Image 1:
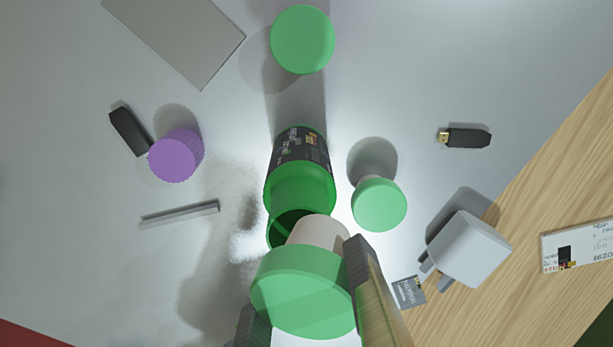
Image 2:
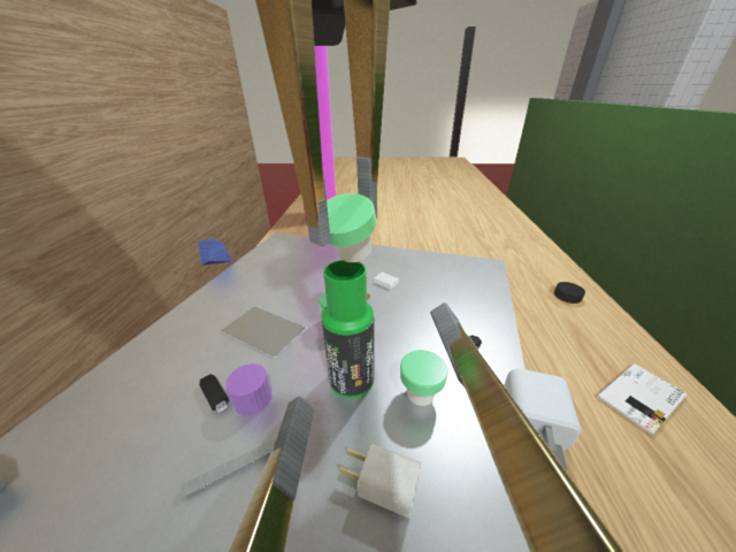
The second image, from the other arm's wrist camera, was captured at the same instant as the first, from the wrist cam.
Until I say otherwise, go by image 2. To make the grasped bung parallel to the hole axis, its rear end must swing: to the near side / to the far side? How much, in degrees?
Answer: far side, 17 degrees
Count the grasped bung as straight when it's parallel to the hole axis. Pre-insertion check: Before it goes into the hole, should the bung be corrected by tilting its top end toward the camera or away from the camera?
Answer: Its top end should be tilted 17° away from the camera.
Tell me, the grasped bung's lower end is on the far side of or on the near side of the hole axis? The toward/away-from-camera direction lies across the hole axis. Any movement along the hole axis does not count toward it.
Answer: far side
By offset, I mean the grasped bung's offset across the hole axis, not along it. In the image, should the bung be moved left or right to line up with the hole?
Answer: Left
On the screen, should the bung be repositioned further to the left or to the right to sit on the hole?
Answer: It should be repositioned further to the left.
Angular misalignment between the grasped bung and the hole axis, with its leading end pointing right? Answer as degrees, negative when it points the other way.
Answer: 11
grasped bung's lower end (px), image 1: (322, 235)
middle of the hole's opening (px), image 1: (299, 236)
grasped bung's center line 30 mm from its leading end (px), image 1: (305, 296)
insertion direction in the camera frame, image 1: [-0.01, -0.38, 0.93]
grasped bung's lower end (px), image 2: (355, 249)
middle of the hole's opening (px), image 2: (344, 269)
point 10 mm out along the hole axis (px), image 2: (344, 257)
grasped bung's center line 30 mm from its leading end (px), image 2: (345, 217)
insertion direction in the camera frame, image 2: [0.01, 0.84, 0.54]
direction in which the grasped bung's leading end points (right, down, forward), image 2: [0.18, 0.63, 0.75]
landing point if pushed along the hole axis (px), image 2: (355, 263)
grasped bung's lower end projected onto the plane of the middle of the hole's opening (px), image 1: (320, 222)
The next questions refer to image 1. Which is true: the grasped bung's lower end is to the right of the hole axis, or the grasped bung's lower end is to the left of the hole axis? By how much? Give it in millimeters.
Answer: right, 10 mm
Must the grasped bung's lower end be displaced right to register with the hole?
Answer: no
